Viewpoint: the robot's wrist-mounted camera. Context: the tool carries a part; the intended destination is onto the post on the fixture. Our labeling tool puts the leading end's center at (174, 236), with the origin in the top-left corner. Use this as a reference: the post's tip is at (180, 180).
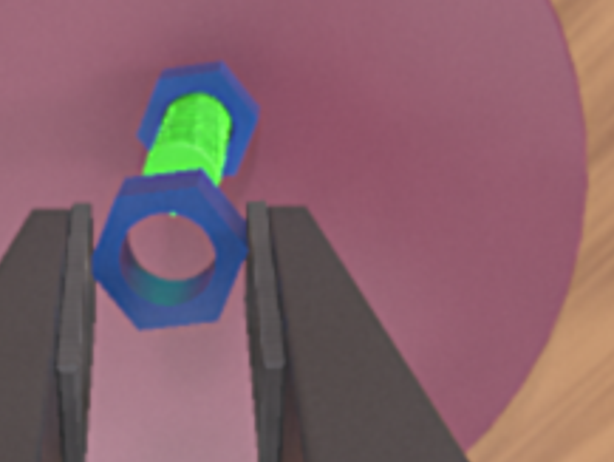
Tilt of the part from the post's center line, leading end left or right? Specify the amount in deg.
0 degrees

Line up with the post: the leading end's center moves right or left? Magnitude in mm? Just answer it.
1.2 mm left

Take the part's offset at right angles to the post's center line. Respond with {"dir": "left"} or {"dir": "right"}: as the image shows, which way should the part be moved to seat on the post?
{"dir": "left"}

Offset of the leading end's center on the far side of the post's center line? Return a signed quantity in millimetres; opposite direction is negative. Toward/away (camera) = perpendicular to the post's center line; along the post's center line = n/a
3.2

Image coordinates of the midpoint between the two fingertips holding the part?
(169, 251)

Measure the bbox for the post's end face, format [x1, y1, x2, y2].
[142, 143, 217, 216]

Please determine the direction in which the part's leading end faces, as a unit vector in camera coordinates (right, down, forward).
[0.07, -0.23, 0.97]

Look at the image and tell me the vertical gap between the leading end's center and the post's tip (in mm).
12.2

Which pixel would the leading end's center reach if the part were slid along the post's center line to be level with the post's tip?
(182, 206)

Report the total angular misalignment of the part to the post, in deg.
0
